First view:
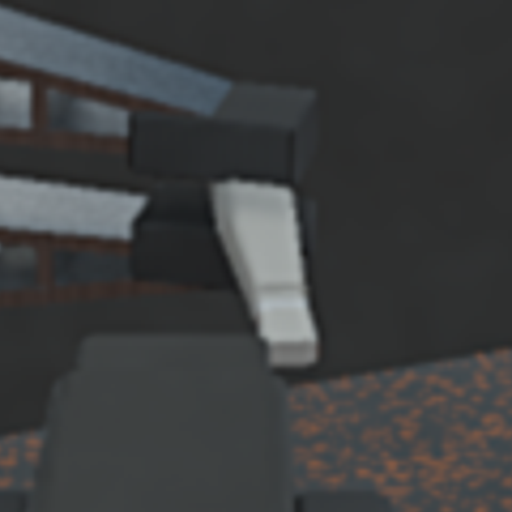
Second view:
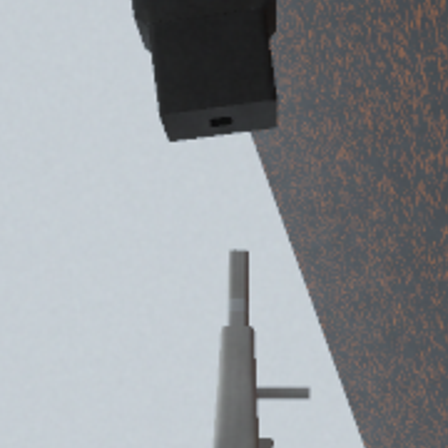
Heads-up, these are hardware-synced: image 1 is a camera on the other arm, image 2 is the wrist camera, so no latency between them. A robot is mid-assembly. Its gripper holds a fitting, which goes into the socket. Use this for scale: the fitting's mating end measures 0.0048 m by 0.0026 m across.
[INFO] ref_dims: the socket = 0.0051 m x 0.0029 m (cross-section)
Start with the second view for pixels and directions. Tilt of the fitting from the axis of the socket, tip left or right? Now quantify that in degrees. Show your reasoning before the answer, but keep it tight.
Tip at (239, 253)
20 mm back along its center line: (237, 403)
If it were straight, that would be at (259, 403)
The difference has a component of 21.9 px left
At about 7.65 px/mm, that's 21.9 / 7.65 = 2.9 mm
Its rear end leans asin(2.9 / 20) = 8° that way, so its tip points right
Answer: 8° right
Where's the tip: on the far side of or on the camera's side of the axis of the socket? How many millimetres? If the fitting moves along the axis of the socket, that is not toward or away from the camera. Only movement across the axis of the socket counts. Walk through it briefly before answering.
The second view: tip at (239, 253), socket at (220, 121)
The first view: tip at (292, 352), socket at (176, 413)
Let g be the gap along the axis, d the offset away from the second view's camera, and s the offset to the right in the second view
s ≈ 0.0 mm
In the second view it looks 17.3 mm out along the axis: 0.98 g + 0.21 d = 17.3
In the first view it looks 10.3 mm across the axis (right is positive): 1.0 d + 0.1 s = 10.3
Solving: g = 15.4 mm, d = 10.3 mm
Answer: 10.3 mm to the far side
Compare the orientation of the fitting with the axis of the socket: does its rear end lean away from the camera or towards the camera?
towards
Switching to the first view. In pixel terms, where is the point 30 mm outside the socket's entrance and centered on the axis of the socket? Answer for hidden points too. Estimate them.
(185, 303)
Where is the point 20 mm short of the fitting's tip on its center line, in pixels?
(267, 259)
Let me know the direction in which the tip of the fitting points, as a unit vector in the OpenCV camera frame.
[0.11, 0.44, -0.89]
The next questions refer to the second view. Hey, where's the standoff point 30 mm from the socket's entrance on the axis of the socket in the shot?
(252, 358)
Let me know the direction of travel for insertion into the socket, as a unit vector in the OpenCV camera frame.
[-0.13, -0.99, 0.04]
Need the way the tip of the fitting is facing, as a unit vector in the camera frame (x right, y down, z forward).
[0.01, -0.99, 0.15]
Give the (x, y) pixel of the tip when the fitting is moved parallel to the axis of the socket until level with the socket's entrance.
(223, 138)
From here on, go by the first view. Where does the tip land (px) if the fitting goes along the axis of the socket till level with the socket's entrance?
(294, 412)
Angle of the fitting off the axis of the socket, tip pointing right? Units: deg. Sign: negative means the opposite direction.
6
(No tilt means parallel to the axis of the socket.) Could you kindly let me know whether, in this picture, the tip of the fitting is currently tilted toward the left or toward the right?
The tip is tilted toward the right.
